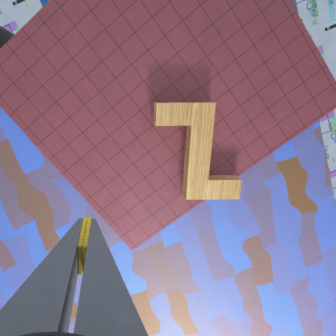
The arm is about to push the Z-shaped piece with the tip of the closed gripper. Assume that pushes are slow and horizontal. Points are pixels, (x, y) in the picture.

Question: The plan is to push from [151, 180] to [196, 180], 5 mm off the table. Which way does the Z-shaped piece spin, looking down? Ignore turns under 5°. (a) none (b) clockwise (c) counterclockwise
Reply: c
